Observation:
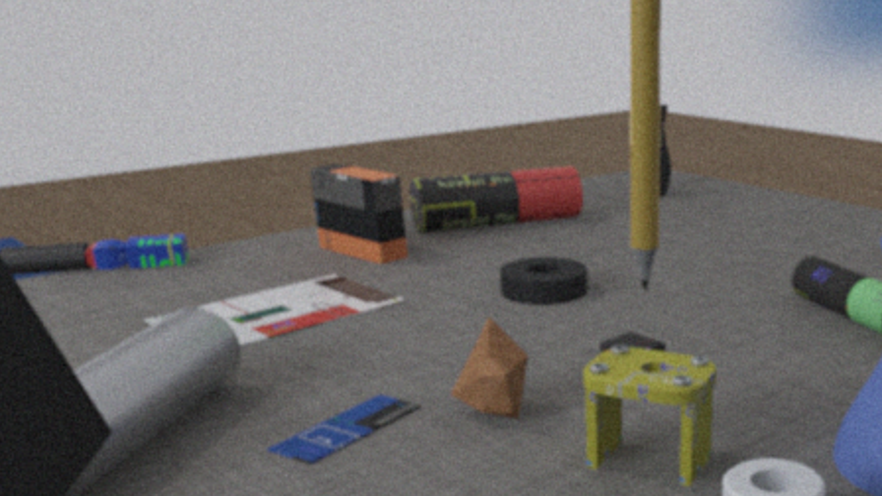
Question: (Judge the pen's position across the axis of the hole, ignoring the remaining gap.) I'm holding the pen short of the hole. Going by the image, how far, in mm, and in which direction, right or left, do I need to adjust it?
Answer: 3.1 mm, right
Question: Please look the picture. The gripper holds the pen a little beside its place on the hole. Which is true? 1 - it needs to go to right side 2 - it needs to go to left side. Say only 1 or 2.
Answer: 1
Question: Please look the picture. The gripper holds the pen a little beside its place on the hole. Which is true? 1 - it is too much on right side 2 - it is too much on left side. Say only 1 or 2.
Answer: 2
